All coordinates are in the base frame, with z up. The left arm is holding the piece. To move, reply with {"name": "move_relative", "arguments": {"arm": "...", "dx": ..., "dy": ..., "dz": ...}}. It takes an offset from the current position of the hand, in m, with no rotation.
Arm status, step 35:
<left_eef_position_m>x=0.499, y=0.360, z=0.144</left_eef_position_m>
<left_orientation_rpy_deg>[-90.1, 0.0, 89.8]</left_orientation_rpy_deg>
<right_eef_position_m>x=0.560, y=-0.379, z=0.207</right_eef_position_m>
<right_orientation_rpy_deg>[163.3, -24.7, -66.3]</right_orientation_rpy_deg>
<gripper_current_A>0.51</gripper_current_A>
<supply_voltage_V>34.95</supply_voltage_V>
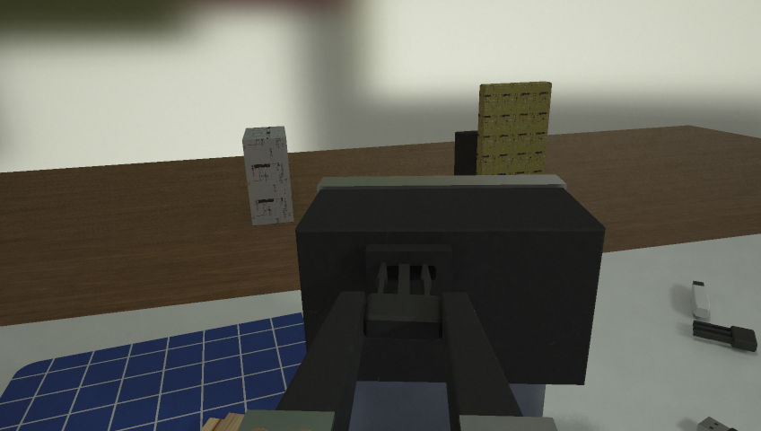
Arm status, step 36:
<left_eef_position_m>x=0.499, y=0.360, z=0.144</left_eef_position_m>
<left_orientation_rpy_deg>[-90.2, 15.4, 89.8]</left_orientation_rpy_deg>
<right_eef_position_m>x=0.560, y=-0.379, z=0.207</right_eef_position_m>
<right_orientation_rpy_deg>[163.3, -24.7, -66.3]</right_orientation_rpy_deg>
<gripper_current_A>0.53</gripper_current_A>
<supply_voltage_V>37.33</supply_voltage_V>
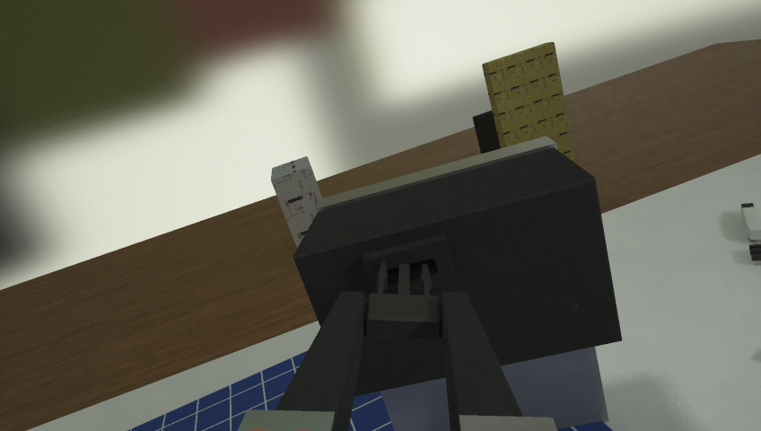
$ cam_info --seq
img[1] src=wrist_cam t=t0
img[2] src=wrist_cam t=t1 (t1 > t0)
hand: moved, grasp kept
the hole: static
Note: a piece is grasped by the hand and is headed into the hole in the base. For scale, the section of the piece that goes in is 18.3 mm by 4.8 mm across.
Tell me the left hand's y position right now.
0.360 m
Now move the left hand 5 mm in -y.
{"name": "move_relative", "arguments": {"arm": "left", "dx": 0.000, "dy": -0.005, "dz": 0.000}}
